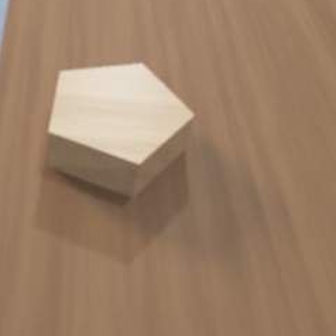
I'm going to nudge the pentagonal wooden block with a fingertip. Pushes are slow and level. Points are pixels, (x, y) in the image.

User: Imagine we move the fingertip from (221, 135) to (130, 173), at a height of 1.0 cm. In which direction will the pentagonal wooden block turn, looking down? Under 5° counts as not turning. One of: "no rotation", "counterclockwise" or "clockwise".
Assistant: clockwise
